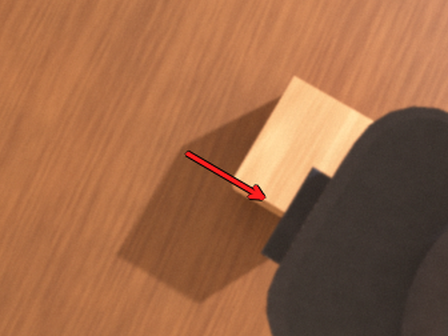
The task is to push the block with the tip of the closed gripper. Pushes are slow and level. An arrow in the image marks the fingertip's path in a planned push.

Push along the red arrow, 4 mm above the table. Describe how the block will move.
It slides, and turns counterclockwise by about 40° (seen from above).
